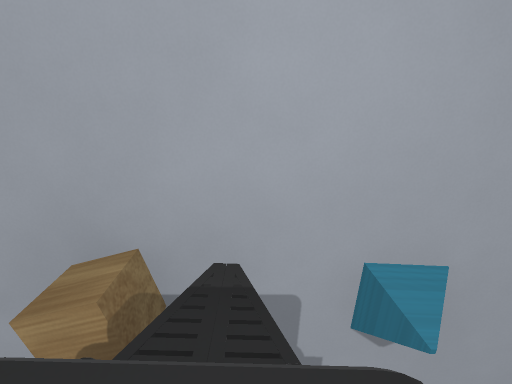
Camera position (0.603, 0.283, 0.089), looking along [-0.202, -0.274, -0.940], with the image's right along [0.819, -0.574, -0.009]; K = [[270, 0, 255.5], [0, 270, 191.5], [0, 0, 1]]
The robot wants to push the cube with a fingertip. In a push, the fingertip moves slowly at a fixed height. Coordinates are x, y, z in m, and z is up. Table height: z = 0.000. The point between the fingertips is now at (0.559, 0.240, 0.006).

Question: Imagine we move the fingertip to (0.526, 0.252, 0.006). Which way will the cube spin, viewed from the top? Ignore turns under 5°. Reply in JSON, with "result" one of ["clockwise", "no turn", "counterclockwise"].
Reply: {"result": "no turn"}

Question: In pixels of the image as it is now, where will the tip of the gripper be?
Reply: (138, 291)

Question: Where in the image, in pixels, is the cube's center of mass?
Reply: (101, 313)

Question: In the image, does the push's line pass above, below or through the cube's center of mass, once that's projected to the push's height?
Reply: Through it
